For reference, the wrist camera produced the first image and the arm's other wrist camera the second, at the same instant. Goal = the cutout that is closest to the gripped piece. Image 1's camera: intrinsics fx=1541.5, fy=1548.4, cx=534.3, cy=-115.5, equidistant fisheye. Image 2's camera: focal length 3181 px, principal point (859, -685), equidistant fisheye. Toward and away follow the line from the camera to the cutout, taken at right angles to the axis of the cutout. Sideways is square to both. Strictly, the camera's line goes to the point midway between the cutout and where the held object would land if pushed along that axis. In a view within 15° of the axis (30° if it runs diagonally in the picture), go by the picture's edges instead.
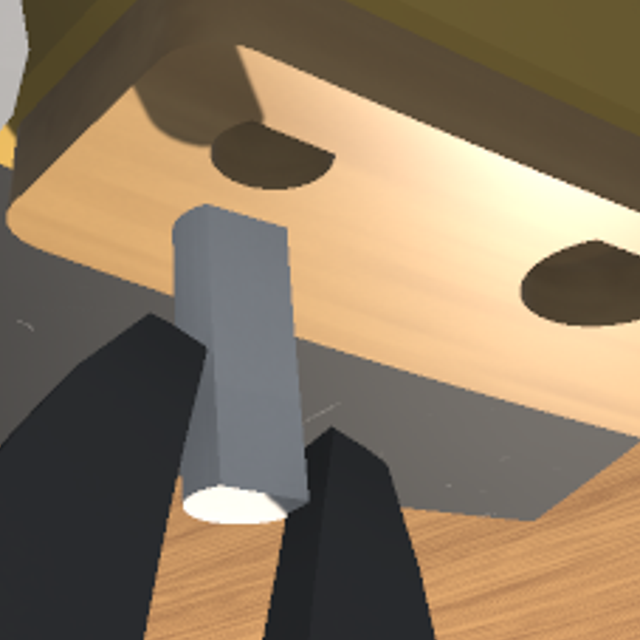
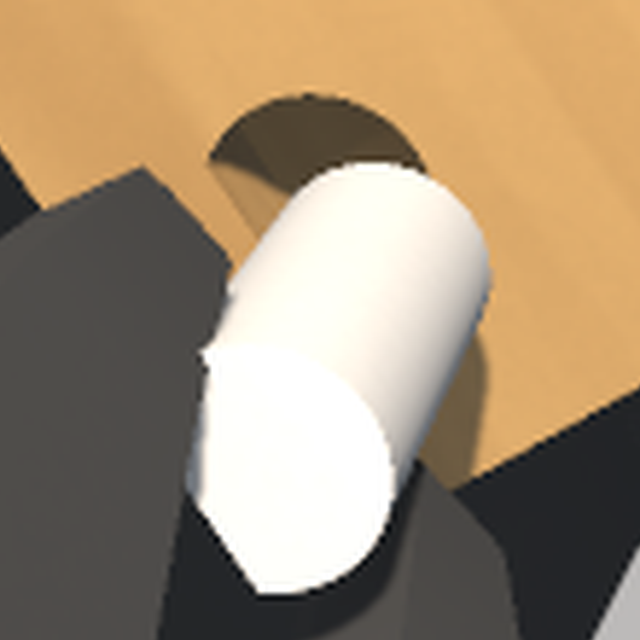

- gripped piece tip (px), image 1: (229, 230)
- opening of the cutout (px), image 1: (272, 155)
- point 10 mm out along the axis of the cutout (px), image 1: (271, 248)
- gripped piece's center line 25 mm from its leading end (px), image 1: (245, 492)
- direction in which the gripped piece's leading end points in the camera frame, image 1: [-0.15, -0.74, 0.65]
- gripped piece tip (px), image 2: (379, 270)
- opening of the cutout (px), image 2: (317, 206)
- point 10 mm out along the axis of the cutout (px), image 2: (283, 281)
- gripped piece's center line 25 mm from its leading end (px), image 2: (264, 461)
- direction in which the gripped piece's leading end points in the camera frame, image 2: [0.03, -0.01, 1.00]
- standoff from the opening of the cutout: 7.3 mm
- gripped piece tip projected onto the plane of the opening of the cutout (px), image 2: (400, 216)
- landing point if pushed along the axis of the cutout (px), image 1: (231, 162)
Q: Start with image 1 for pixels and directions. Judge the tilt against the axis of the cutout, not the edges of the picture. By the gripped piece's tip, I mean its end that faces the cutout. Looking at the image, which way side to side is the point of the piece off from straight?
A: Left
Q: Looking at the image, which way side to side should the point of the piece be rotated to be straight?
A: Right
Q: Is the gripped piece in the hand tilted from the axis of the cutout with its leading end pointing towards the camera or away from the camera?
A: towards
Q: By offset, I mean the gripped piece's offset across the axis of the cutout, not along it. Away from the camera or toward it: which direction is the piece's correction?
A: Toward the camera.
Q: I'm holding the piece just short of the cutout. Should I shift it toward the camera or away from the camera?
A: I should shift it toward the camera.
